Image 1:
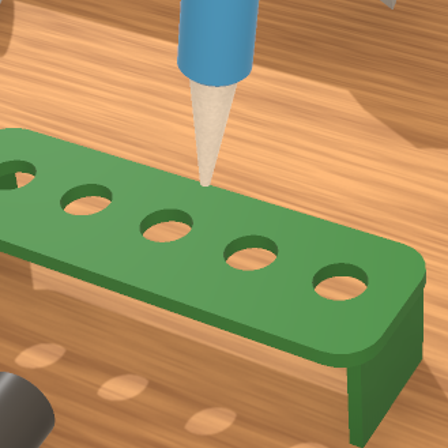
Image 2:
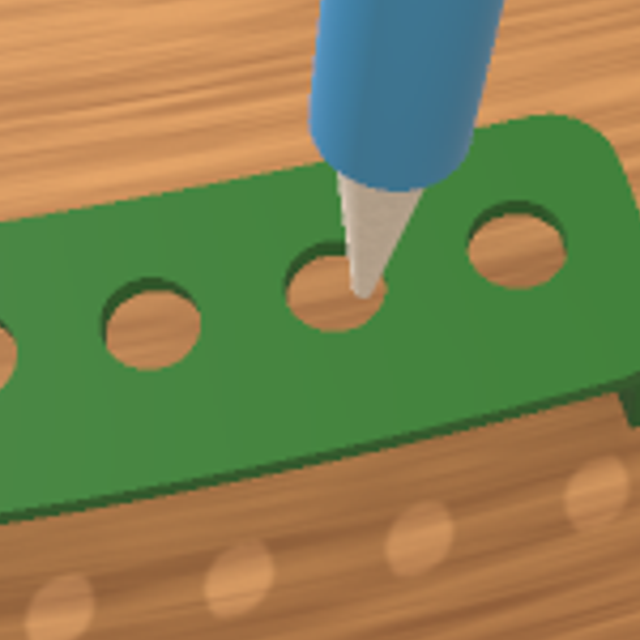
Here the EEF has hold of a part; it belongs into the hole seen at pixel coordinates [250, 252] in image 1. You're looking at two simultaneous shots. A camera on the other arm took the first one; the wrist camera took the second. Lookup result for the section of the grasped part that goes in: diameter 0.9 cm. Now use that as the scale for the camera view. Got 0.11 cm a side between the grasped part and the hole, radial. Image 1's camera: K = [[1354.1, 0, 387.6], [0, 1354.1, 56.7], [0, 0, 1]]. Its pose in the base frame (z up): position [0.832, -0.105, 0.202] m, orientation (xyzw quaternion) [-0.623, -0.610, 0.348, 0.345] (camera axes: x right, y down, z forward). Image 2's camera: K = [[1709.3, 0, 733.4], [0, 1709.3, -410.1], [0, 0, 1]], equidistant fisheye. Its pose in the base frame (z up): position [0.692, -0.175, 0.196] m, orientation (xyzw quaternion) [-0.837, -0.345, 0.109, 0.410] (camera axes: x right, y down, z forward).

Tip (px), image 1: (205, 183)
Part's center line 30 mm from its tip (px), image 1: (216, 49)
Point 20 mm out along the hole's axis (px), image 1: (244, 172)
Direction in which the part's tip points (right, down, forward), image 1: [-0.14, 0.81, 0.56]
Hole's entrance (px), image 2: (334, 285)
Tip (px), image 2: (362, 289)
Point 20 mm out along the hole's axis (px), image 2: (316, 196)
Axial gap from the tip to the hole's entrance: 28 mm
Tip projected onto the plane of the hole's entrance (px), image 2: (384, 406)
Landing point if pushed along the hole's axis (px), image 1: (217, 300)
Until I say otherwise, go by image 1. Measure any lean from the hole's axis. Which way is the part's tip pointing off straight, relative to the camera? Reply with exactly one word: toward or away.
away
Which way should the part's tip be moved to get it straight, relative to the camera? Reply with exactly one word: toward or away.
toward
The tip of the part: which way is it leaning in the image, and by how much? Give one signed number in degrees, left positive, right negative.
8°
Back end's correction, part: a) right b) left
b
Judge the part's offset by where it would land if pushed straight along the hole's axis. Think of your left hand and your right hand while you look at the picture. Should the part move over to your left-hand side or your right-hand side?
It should move over to the right-hand side.
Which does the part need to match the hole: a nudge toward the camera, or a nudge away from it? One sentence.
It needs a nudge away from the camera.
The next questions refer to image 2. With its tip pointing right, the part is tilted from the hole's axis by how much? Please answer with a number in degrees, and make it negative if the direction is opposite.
-9
